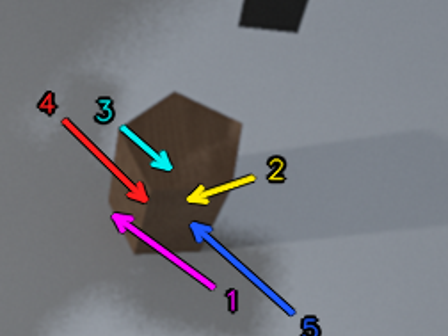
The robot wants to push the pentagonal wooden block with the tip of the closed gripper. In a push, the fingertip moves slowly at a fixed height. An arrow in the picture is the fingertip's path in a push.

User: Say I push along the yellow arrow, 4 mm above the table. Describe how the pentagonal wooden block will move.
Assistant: It slides along with almost no turn.
